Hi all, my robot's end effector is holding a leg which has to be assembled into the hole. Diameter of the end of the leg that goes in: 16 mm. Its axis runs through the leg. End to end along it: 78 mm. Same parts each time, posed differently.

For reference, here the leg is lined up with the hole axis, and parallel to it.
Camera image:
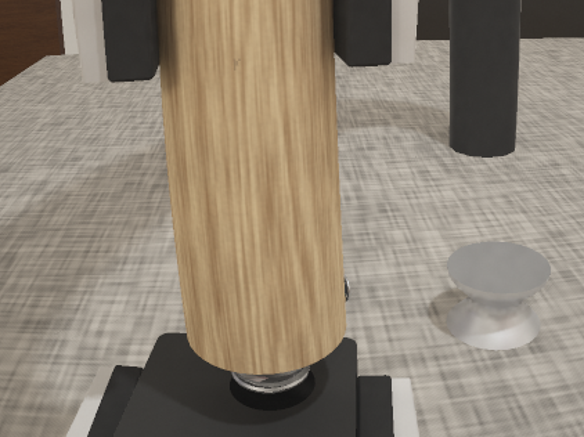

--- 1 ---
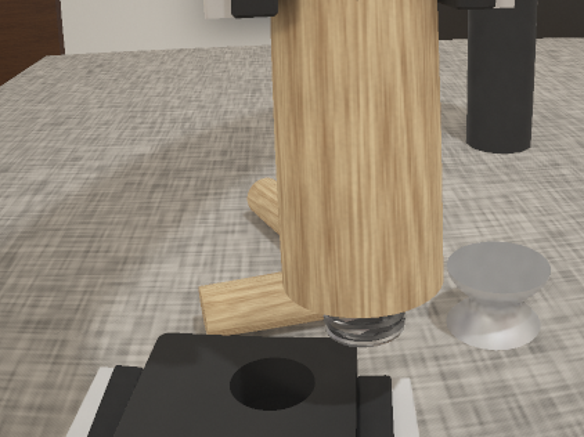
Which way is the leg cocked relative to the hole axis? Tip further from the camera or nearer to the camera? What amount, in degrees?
Nearer, 4.0°
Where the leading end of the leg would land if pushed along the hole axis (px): [365, 371]
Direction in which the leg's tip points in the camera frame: [0.03, 0.98, 0.20]

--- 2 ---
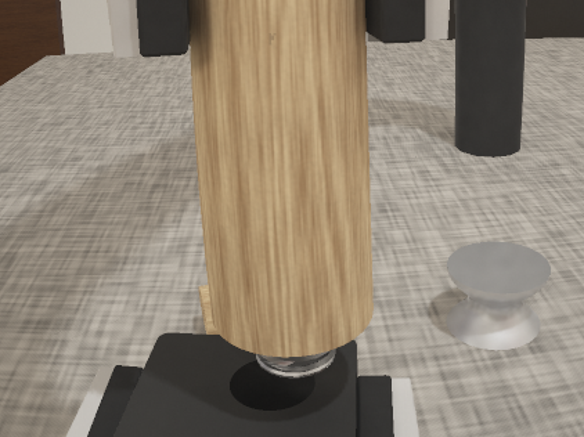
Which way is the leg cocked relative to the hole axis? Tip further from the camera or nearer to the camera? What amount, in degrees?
0.0°
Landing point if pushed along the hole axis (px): [297, 381]
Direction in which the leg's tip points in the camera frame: [0.00, 0.96, 0.26]

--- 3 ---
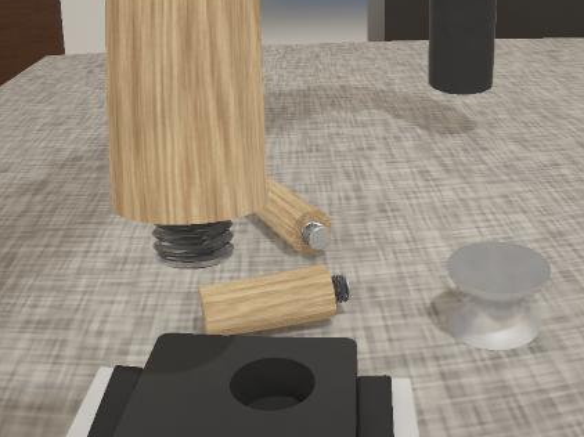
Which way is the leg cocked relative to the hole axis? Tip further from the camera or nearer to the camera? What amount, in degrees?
Nearer, 8.6°
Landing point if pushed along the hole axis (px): [209, 357]
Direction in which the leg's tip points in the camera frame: [0.01, 0.99, 0.11]

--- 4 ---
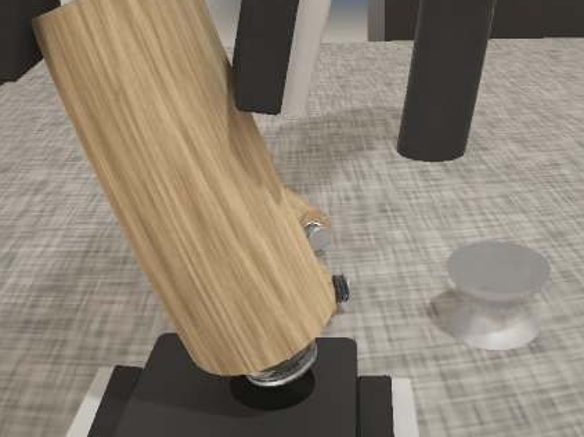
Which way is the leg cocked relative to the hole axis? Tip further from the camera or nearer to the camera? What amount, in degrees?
Further, 0.7°
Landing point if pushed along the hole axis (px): [283, 374]
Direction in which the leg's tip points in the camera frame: [0.31, 0.89, 0.32]

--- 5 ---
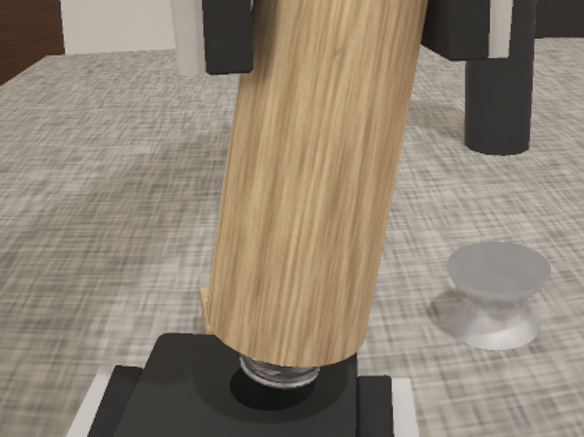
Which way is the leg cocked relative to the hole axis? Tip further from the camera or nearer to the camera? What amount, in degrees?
Nearer, 1.7°
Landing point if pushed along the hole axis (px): [280, 384]
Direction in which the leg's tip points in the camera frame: [-0.19, 0.96, 0.20]

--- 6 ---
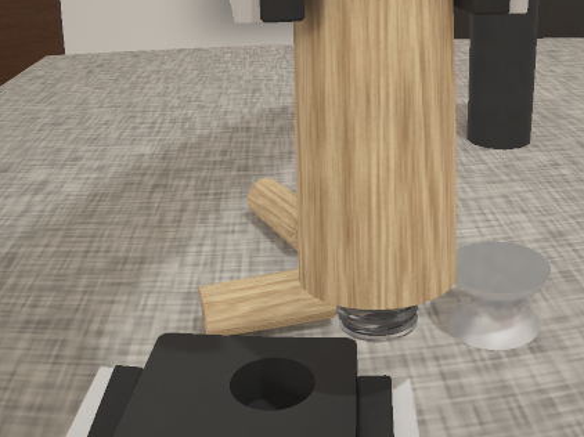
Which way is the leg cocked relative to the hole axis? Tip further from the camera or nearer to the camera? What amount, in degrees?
Nearer, 6.4°
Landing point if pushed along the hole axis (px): [378, 363]
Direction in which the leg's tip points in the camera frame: [0.02, 0.99, 0.16]

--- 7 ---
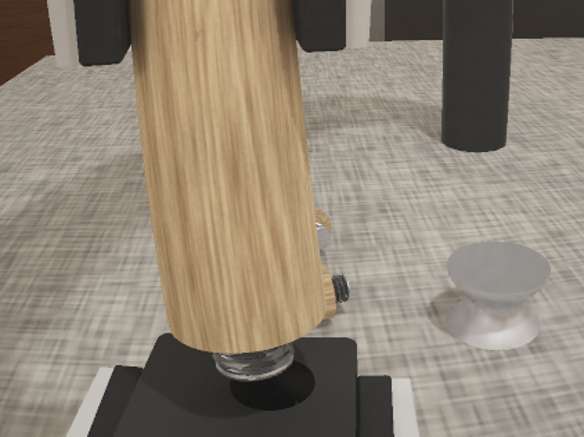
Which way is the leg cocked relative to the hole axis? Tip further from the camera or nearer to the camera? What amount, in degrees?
Nearer, 6.3°
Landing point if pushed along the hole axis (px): [257, 382]
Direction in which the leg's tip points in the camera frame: [0.07, 0.98, 0.17]
